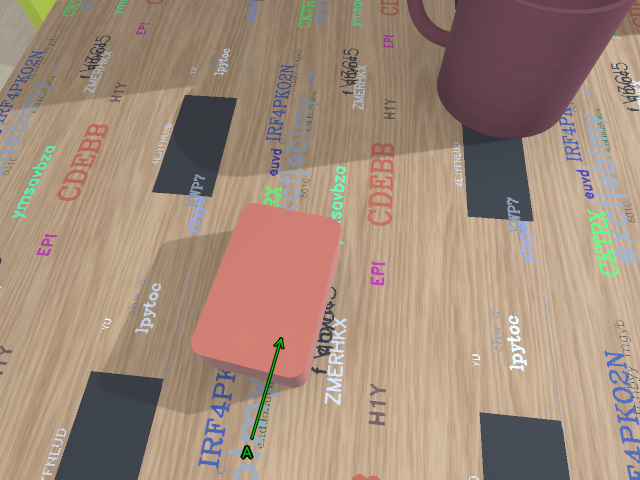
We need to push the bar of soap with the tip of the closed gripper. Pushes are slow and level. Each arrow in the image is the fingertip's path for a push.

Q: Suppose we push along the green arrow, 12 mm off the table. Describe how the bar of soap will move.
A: It slides, and turns counterclockwise by about 15° (seen from above).
